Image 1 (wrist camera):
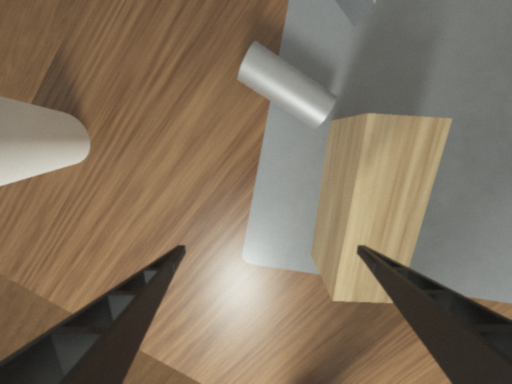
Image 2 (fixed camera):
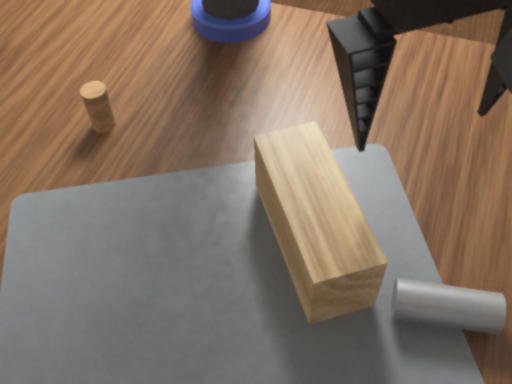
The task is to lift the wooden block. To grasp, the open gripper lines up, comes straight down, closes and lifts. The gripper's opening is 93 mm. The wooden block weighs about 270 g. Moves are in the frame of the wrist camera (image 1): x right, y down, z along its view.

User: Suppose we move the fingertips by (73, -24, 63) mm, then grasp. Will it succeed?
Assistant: Yes

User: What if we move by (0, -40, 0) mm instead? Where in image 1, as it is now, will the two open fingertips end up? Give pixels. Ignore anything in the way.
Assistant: (185, 174) and (356, 175)

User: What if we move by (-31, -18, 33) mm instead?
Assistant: (157, 210) and (289, 210)

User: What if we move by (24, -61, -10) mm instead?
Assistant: (228, 131) and (416, 132)

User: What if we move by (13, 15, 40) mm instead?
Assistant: (222, 253) and (347, 253)
